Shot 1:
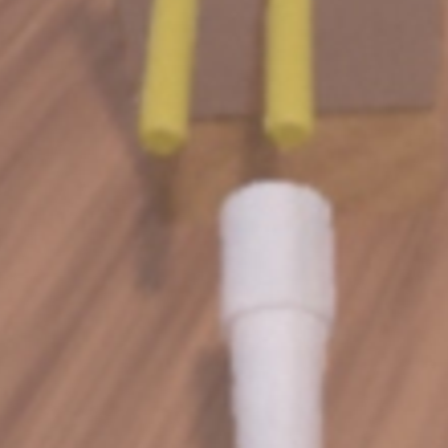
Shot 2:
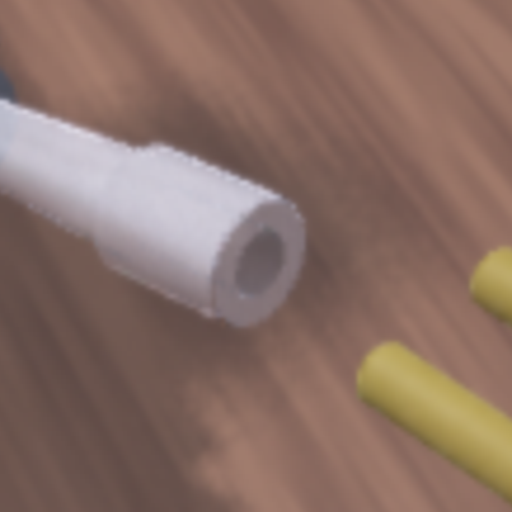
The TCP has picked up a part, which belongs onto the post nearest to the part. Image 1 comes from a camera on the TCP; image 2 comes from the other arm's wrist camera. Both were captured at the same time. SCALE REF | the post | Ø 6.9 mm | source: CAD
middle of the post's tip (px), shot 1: (289,135)
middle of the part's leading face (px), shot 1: (276,211)
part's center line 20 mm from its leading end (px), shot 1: (277,346)
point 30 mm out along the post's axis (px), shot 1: (289,292)
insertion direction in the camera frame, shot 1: [-0.04, -0.73, 0.69]
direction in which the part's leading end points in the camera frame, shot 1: [-0.05, -0.86, 0.51]
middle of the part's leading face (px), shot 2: (260,263)
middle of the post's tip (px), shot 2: (371,366)
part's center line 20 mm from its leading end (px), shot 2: (127,202)
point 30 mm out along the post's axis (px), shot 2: (158,220)
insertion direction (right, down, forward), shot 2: [0.73, 0.50, -0.47]
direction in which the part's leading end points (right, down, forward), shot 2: [0.71, 0.34, -0.62]
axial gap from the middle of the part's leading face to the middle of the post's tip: 16.8 mm
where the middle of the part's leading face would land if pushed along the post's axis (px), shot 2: (383,347)
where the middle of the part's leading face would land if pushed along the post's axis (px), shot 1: (277,128)
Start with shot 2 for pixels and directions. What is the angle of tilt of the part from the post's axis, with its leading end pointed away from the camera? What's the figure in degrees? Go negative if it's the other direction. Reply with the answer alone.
-10
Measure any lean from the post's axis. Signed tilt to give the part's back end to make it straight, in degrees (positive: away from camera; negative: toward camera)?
-10°
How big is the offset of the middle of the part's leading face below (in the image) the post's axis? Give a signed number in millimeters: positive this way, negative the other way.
-2.2
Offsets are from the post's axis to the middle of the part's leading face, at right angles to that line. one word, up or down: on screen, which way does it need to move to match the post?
down
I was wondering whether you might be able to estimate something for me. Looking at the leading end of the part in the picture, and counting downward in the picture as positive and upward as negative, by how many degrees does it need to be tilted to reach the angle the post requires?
+7°
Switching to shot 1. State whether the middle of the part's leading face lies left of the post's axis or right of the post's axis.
left
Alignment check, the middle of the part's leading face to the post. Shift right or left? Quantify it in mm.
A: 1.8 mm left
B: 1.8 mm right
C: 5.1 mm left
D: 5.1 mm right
B
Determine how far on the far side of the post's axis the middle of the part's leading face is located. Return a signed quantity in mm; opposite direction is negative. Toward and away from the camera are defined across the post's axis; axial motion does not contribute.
-1.4
